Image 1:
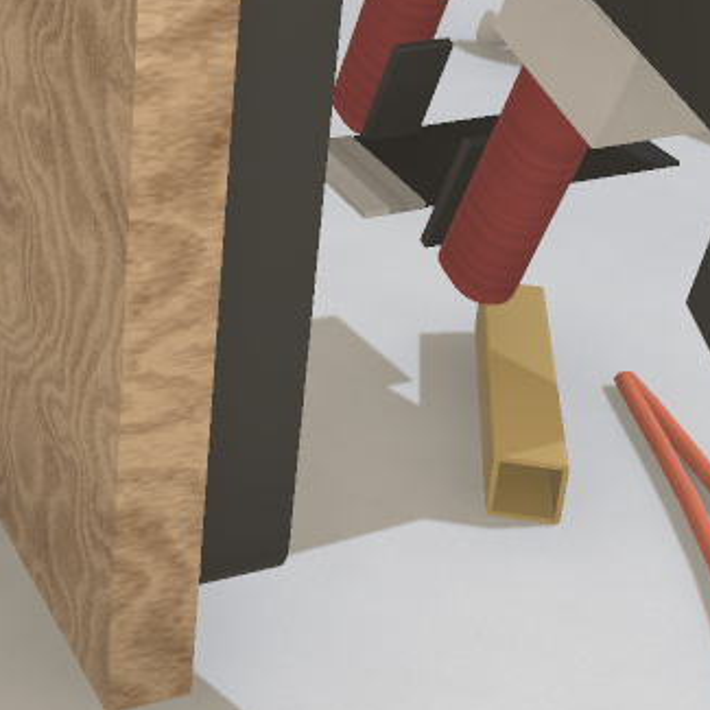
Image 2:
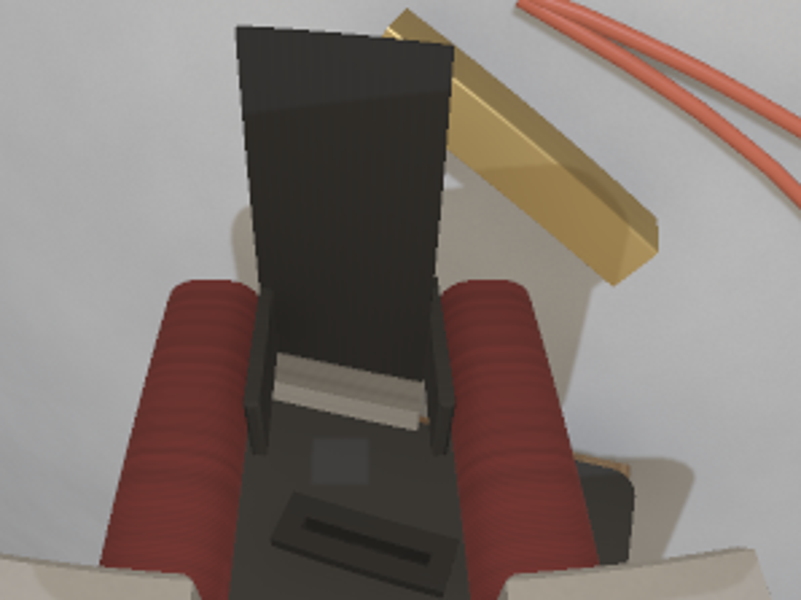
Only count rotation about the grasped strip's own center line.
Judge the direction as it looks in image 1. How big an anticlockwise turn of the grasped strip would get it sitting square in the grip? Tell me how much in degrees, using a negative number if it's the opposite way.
-16

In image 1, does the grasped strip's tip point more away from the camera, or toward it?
Toward

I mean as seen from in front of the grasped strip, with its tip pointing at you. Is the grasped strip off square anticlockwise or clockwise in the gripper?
Anticlockwise
